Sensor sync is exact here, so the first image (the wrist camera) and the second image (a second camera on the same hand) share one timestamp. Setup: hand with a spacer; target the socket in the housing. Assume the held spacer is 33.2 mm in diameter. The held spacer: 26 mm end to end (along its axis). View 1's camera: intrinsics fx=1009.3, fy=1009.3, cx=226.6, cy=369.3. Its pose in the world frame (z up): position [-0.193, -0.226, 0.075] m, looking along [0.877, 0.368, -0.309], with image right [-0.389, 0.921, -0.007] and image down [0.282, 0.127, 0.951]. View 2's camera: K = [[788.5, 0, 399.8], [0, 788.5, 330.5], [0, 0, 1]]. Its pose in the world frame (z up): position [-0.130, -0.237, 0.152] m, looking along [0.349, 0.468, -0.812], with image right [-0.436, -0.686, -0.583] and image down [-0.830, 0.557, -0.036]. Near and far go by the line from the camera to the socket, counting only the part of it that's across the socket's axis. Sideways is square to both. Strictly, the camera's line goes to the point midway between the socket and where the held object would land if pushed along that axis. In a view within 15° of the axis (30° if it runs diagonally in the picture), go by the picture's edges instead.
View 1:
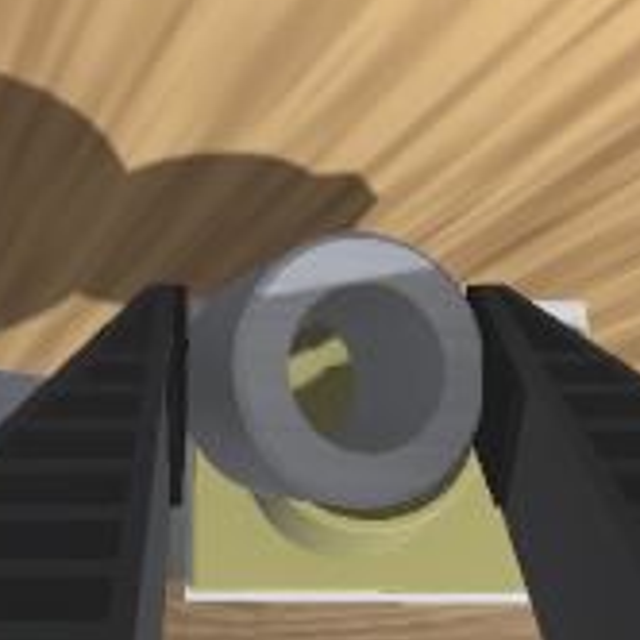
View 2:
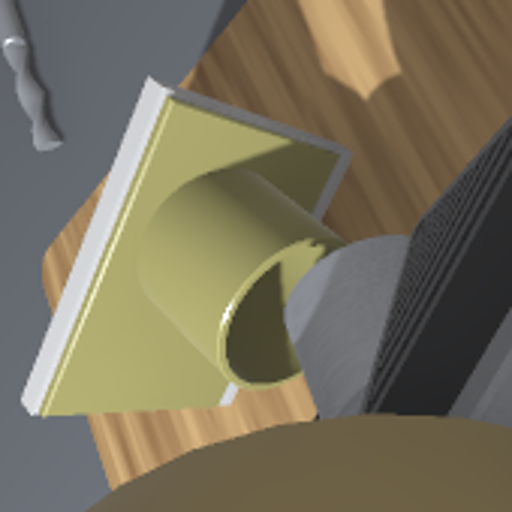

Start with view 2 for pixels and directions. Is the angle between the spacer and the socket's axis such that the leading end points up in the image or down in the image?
Up

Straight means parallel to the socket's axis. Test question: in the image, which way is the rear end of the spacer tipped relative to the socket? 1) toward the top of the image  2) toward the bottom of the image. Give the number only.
2

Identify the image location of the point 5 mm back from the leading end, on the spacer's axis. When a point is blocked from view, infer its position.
(376, 317)

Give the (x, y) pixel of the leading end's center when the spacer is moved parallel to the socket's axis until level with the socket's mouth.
(325, 263)

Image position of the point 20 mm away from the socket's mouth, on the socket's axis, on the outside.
(358, 373)

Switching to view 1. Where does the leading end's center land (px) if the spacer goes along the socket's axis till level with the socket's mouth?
(284, 407)

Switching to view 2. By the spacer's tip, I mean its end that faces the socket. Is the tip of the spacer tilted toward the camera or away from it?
away

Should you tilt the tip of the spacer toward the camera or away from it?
toward

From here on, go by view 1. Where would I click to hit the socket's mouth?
(367, 412)

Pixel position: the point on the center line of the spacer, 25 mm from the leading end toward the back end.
(364, 368)

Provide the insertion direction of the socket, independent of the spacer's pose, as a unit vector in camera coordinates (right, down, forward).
[0.00, 0.31, 0.95]

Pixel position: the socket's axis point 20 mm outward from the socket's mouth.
(386, 373)

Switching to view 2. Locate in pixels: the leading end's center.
(367, 298)

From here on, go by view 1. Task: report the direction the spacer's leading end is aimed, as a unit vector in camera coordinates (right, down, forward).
[-0.30, 0.08, 0.95]

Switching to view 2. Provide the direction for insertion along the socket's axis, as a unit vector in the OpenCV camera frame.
[-0.67, -0.55, 0.50]

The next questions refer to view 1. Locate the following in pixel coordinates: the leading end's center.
(289, 382)

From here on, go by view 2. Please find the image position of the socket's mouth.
(295, 317)

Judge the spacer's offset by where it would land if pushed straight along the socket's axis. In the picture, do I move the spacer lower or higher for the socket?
Move it lower in the picture.

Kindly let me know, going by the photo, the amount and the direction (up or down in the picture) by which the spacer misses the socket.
Up, 12 mm

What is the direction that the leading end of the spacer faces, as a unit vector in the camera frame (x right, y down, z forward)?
[-0.35, -0.75, 0.56]

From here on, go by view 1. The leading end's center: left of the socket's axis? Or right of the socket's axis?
Left

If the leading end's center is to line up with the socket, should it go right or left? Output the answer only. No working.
Right
